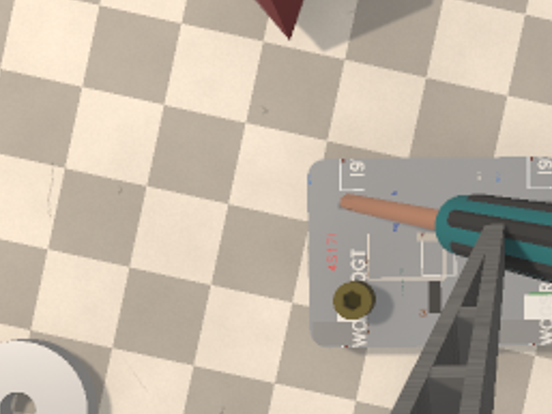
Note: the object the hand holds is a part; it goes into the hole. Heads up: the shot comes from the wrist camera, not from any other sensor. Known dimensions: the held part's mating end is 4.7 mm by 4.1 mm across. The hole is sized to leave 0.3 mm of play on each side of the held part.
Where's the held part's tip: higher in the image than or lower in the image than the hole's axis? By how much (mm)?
higher, 27.7 mm

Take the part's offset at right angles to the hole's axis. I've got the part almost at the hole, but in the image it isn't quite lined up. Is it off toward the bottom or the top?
top

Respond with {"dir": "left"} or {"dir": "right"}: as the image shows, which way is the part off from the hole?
{"dir": "left"}

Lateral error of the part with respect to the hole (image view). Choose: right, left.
Left

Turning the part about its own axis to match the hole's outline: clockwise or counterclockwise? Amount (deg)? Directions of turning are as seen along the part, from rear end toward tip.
Hard to tell from this view: probably between 9° clockwise and 21° counterclockwise. I'd look again from closer, or from another side.

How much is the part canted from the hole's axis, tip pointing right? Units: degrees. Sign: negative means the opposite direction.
-31

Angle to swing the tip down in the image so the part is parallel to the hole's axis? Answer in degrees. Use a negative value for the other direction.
4

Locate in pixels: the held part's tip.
(347, 201)

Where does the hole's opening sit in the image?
(352, 301)

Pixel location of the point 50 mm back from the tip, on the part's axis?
(414, 215)

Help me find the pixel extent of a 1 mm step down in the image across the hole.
3.6

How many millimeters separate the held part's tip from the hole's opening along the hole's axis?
Unclear from nearly end-on: about 0 to 13 mm. A look from the side would settle it.

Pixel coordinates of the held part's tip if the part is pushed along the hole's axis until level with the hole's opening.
(348, 201)
